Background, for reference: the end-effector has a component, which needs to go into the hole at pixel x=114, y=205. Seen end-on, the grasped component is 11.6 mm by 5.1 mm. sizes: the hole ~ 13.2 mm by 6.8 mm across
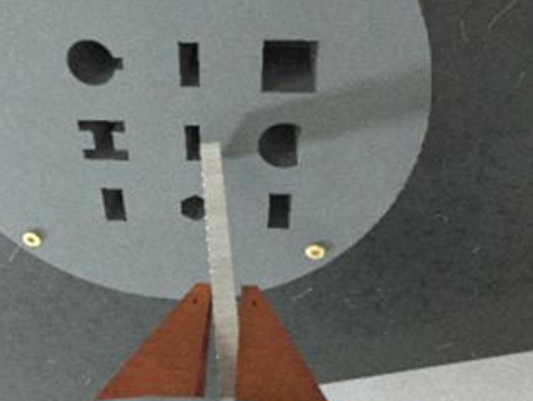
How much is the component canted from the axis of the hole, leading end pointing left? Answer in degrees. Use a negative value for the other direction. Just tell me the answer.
+14

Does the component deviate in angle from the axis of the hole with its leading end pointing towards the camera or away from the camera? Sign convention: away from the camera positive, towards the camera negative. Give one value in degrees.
-17

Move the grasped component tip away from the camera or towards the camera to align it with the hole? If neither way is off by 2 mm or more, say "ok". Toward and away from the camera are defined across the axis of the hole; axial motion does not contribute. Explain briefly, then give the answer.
Leading end at [210, 156], hole at [114, 205]
Gap along the axis ≈ 4.2 mm
Pushed straight in, it lands at [211, 148]
Its miss has a component of 80.7 px towards the camera
Scale that way ≈ 2.63 px/mm
Offset = 80.7 / 2.63 = 30.7 mm
Answer: Away
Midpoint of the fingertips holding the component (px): [226, 293]
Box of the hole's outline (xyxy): [100, 188, 127, 221]
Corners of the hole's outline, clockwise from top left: [100, 188], [122, 188], [127, 221], [106, 220]
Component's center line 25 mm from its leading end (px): [217, 234]
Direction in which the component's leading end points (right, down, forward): [-0.08, -0.83, 0.56]
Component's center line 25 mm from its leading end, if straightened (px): [201, 213]
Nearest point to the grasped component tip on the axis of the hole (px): [111, 213]
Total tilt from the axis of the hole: 21°
